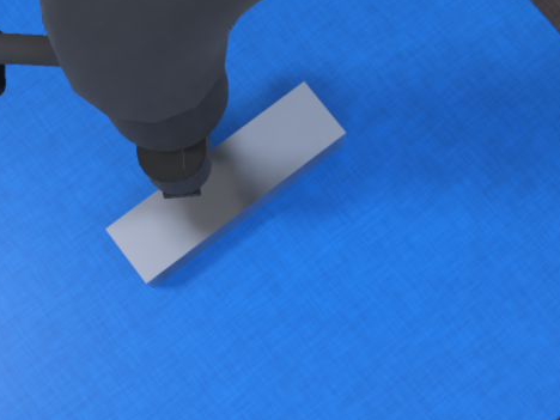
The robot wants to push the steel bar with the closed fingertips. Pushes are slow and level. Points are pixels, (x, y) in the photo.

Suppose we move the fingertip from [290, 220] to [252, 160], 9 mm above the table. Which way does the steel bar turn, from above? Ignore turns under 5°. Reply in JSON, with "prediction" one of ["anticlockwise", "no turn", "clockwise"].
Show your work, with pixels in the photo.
In the photo, it goes mostly up.
The center of mass is at [228, 185].
The push's line passes right of the center of mass.
Pushing up, right of the center of mass, turns it counterclockwise.
Answer: {"prediction": "anticlockwise"}
